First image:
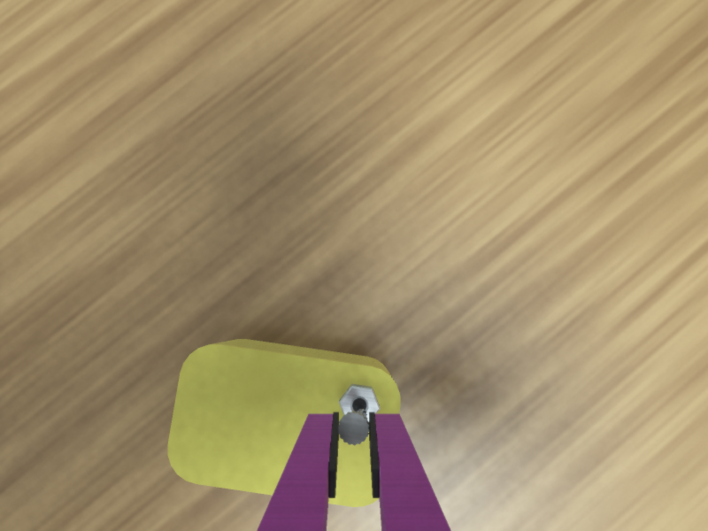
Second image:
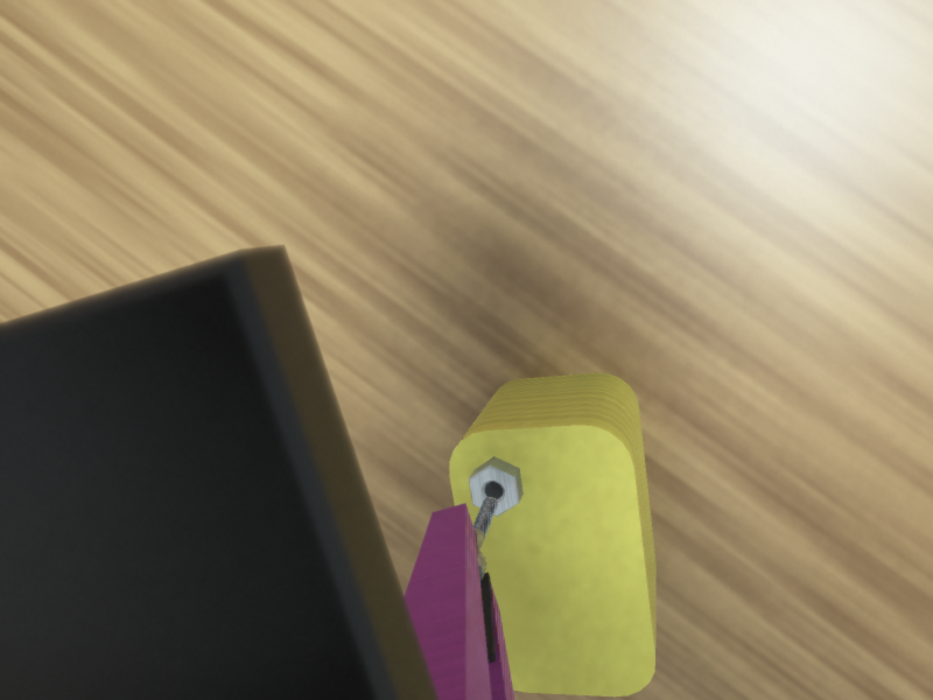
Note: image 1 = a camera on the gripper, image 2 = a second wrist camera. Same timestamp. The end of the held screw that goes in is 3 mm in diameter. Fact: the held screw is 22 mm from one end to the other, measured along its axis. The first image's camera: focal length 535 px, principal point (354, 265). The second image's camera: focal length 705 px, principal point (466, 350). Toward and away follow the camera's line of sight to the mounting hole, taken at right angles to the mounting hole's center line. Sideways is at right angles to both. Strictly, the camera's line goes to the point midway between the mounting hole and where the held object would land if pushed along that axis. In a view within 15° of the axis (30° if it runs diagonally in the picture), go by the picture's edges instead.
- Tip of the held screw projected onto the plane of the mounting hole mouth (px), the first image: (361, 410)
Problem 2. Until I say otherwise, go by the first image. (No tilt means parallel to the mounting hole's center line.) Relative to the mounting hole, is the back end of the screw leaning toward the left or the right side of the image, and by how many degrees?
Toward the left side, 5.7 degrees
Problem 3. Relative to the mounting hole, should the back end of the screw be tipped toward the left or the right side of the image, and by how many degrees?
Toward the right side, 5.7 degrees
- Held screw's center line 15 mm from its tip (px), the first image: (356, 423)
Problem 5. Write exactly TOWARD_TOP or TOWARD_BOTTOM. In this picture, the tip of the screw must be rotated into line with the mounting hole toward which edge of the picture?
TOWARD_TOP
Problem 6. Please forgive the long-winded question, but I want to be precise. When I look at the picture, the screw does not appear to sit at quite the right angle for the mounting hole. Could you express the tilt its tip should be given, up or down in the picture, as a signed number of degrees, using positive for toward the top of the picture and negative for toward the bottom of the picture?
+1.6°
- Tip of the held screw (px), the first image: (361, 414)
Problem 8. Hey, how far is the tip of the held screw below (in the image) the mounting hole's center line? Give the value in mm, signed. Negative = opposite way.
+1.1
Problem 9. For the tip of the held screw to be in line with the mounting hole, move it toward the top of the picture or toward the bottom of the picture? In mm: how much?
Up, 1.1 mm
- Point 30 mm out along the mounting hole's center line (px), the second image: (453, 569)
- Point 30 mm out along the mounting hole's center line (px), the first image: (360, 428)
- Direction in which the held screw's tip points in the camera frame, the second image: [0.25, -0.34, 0.90]
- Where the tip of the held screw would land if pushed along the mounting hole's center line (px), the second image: (497, 488)
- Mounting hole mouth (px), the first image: (359, 405)
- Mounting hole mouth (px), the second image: (493, 491)
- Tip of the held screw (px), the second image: (490, 502)
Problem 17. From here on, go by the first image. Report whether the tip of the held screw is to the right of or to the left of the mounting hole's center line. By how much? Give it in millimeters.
Right, 0.5 mm
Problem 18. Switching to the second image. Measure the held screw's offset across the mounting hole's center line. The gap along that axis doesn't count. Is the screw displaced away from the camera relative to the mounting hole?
No
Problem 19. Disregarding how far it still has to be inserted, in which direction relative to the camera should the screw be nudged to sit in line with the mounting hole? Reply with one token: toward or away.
away
